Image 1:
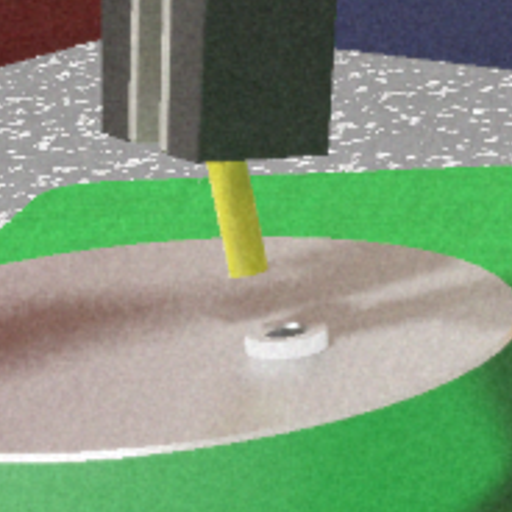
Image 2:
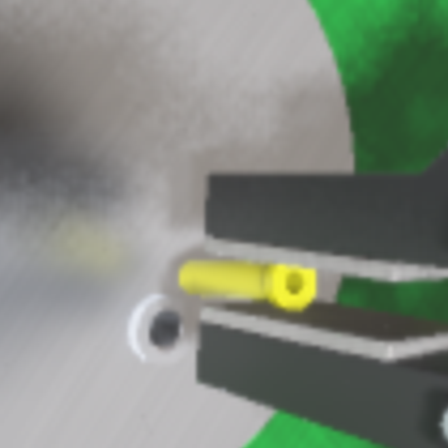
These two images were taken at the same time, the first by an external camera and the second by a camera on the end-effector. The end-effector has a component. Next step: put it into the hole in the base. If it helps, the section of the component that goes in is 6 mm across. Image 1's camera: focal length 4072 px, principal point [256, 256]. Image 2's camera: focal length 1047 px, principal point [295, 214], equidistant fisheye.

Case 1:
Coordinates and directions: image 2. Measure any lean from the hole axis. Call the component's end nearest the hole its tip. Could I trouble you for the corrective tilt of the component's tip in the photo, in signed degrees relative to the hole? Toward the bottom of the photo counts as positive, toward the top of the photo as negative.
-4.5°
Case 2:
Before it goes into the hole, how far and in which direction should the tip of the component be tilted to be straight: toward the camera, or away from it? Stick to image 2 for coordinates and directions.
5.0° toward the camera
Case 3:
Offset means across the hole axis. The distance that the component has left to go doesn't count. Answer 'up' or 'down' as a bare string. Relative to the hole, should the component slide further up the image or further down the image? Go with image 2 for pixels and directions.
down
